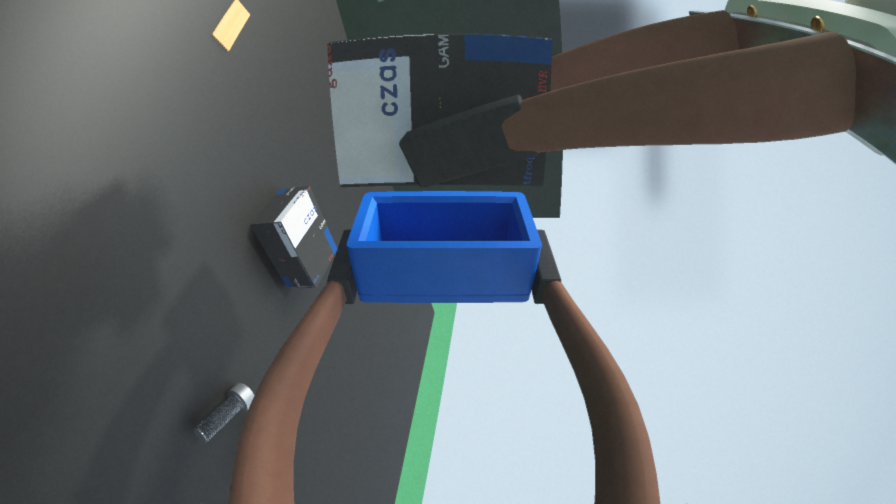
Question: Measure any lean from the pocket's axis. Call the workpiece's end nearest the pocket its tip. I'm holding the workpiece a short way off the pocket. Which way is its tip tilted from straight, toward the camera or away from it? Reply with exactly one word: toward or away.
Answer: toward
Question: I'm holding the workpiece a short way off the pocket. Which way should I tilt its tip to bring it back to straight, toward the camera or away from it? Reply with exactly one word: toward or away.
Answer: away
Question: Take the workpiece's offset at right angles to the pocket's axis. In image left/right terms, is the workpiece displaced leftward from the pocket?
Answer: Yes
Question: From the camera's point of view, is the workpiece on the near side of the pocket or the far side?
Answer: The near side.
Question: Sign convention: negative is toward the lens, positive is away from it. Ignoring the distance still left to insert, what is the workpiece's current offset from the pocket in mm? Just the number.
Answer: -15.1
